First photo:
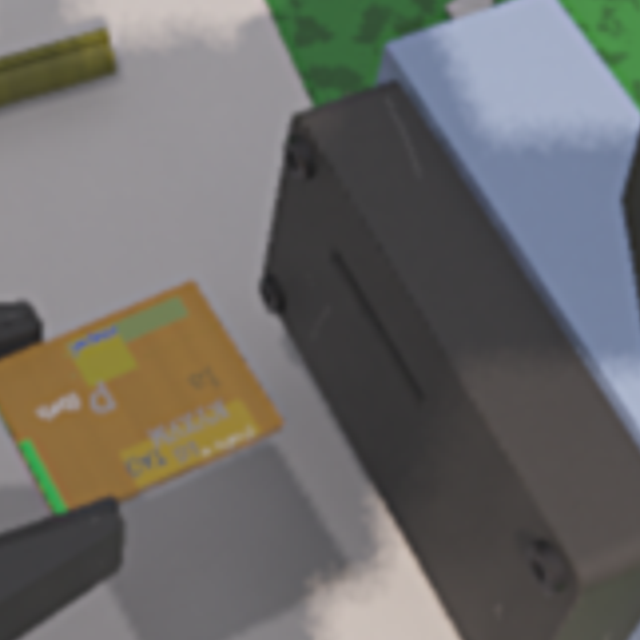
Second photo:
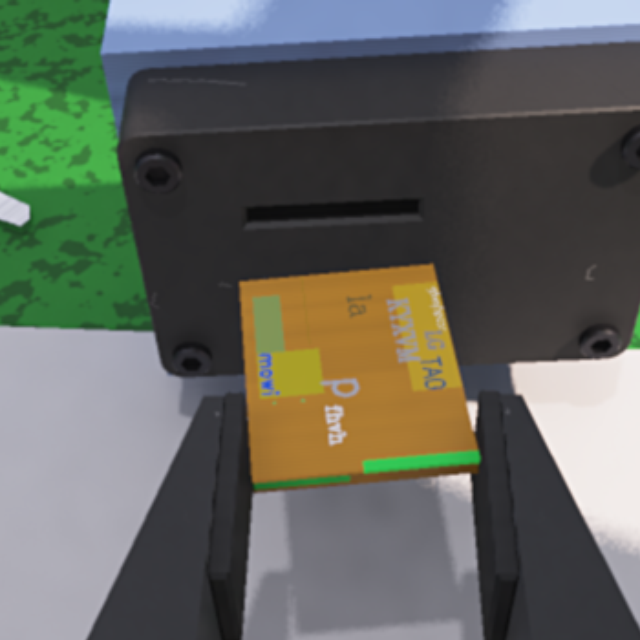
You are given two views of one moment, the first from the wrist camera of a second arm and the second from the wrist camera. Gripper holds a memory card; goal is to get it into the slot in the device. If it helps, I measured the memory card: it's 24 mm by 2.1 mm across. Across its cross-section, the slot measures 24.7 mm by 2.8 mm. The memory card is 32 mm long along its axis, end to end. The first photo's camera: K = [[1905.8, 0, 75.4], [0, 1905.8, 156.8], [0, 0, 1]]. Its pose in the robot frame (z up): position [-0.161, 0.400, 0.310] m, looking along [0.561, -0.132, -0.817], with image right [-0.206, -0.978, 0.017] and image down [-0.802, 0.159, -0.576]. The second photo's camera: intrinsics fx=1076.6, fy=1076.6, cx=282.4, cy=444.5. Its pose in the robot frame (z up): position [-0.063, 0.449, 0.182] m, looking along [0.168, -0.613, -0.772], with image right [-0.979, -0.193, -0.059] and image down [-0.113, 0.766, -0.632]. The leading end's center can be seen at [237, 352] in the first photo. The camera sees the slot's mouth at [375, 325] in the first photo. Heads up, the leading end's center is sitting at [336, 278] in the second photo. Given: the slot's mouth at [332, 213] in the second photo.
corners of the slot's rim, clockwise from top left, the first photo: [334, 249], [421, 394], [417, 404], [332, 260]
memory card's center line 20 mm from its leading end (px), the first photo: [102, 412]
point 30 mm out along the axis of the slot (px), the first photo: [177, 400]
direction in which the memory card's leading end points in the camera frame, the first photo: [0.89, -0.35, 0.29]
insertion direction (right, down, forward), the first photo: [0.92, -0.31, 0.24]
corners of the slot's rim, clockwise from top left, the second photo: [245, 210], [419, 201], [418, 217], [247, 225]
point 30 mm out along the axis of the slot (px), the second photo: [340, 367]
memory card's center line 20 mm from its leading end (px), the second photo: [354, 395]
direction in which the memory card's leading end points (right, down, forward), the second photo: [-0.07, -0.76, 0.65]
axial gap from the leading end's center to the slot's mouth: 22 mm
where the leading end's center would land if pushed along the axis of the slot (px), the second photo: [330, 171]
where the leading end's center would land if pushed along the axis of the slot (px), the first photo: [383, 297]

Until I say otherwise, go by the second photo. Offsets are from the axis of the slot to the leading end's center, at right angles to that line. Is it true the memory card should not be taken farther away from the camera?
No

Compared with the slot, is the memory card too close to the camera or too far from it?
Too close

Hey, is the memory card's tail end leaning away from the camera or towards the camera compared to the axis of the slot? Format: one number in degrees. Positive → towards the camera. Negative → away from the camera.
1

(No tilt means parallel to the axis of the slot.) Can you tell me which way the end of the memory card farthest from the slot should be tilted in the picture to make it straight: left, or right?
Left

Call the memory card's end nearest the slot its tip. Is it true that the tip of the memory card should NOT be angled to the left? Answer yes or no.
yes

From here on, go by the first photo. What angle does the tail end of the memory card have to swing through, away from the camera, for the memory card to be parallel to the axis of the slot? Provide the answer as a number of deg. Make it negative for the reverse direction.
3

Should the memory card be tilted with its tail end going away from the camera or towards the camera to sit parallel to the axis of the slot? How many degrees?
3° away

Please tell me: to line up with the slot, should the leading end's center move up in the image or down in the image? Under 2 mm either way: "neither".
down
